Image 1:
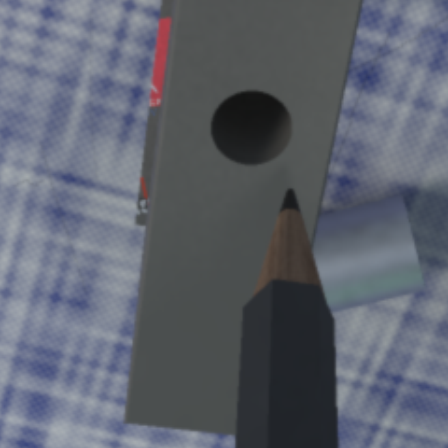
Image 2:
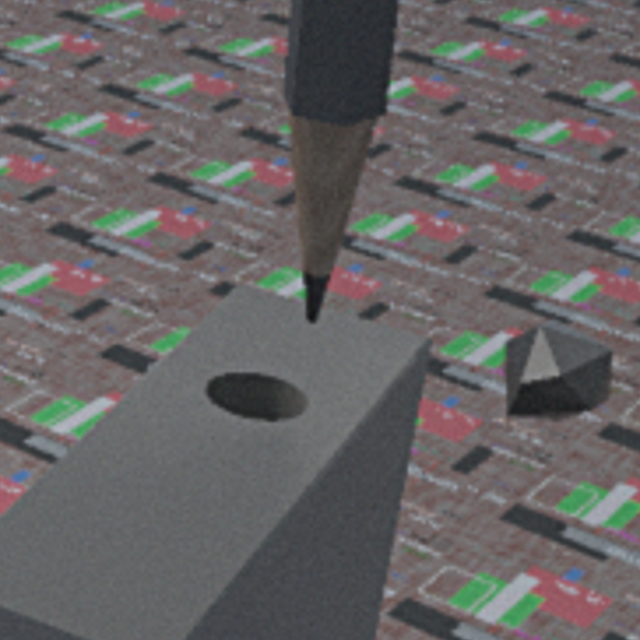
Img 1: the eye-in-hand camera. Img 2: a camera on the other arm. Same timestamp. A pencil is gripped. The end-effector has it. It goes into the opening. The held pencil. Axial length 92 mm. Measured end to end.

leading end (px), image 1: [290, 191]
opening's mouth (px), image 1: [251, 128]
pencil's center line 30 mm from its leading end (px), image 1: [288, 361]
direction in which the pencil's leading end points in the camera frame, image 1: [0.04, -0.61, 0.79]
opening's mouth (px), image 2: [256, 396]
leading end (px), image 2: [312, 320]
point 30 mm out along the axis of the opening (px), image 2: [301, 110]
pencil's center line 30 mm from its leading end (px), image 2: [341, 25]
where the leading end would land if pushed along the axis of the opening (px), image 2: [295, 419]
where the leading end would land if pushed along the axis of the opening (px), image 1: [287, 150]

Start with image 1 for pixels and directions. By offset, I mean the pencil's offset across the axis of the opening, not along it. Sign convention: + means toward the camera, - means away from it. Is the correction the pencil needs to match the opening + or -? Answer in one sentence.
The correction is +.

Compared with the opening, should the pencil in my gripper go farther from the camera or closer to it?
It should go closer to the camera.

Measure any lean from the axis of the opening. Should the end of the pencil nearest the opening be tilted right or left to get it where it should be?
left

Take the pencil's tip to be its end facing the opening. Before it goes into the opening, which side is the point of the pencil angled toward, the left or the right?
It's angled toward the right.

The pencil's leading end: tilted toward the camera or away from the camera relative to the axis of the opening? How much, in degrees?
toward, 5°

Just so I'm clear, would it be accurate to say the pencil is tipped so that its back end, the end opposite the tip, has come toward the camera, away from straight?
No

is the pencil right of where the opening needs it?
yes

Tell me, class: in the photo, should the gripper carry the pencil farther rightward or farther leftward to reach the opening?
It should carry it farther leftward.

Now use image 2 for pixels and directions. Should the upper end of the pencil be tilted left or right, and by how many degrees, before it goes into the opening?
Right, 3 degrees

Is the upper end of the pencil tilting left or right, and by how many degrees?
Left, 3 degrees
